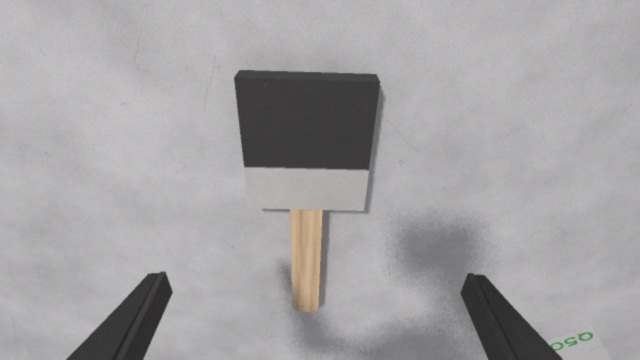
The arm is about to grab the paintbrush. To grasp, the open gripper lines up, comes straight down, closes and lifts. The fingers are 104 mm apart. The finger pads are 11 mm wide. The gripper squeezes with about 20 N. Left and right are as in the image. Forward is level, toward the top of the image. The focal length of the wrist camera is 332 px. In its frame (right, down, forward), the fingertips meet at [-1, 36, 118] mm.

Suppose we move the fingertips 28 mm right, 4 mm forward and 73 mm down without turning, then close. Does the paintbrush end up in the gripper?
No.
